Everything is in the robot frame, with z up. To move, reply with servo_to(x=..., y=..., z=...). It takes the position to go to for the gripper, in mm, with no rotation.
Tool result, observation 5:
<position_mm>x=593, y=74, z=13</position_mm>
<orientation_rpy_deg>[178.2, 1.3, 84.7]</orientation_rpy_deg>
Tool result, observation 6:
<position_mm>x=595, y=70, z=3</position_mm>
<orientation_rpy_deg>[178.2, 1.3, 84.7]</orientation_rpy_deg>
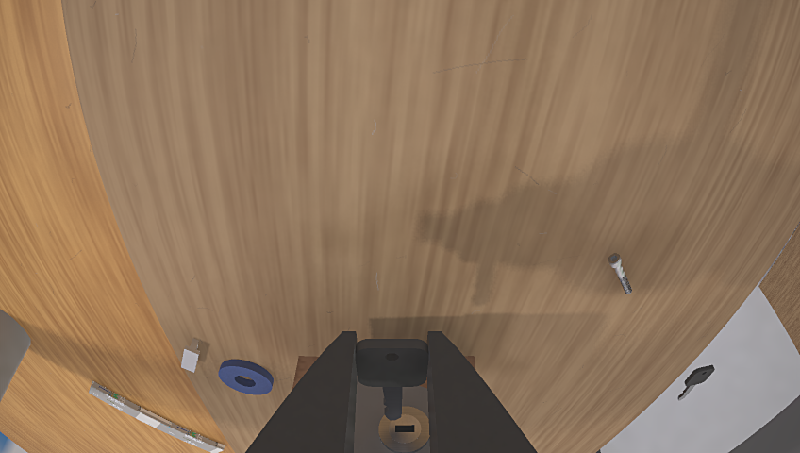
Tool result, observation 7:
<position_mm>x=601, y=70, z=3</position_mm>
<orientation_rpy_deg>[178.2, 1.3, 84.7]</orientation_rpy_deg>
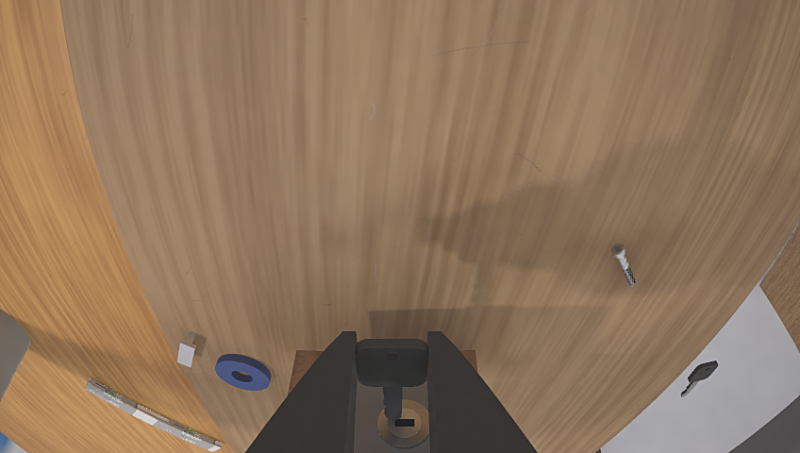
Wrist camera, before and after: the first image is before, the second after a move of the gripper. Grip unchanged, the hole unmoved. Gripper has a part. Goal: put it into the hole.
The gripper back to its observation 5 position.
servo_to(x=593, y=74, z=13)
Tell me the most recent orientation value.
[178.2, 1.3, 84.7]
